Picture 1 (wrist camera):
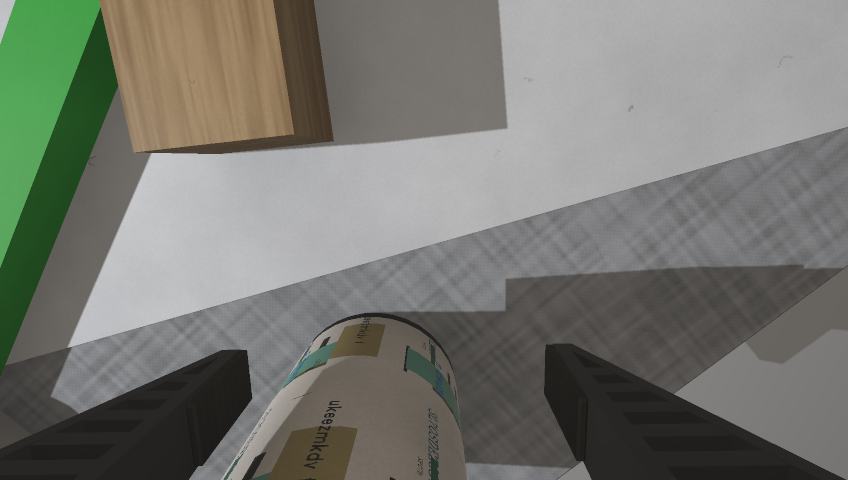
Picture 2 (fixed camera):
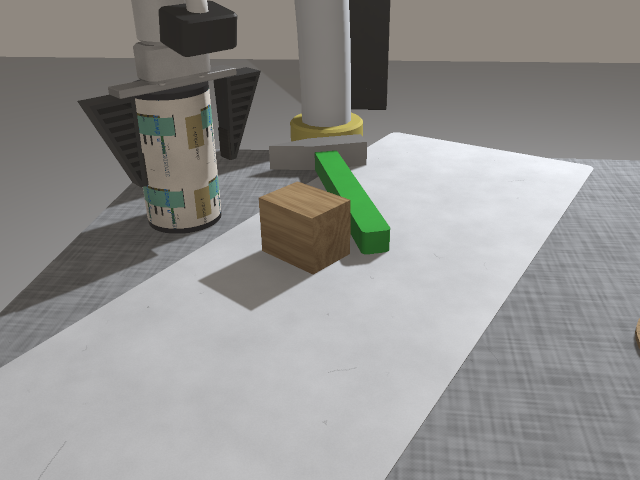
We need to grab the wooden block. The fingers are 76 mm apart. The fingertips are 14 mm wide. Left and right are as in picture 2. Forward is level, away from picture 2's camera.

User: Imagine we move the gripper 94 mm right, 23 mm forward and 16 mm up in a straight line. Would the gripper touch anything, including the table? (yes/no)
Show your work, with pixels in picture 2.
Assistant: Path of the gripper's tip: (186, 170) to (302, 140)
Height above the table: 61 mm to 77 mm
Nothing is in the way.
Answer: no
